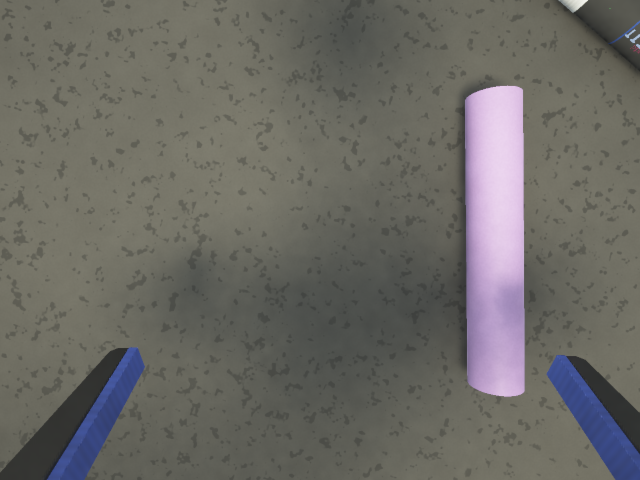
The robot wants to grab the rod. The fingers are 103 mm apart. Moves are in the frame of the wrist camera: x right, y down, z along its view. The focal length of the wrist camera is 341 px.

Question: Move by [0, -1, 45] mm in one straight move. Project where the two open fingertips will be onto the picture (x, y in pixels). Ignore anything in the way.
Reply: [203, 314] and [470, 318]

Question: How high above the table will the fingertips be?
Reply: 5 mm

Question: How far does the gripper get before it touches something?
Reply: About 31 mm

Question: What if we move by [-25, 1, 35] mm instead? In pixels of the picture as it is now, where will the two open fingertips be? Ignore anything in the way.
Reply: [124, 325] and [414, 331]

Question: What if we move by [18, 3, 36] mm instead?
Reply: [244, 330] and [533, 335]
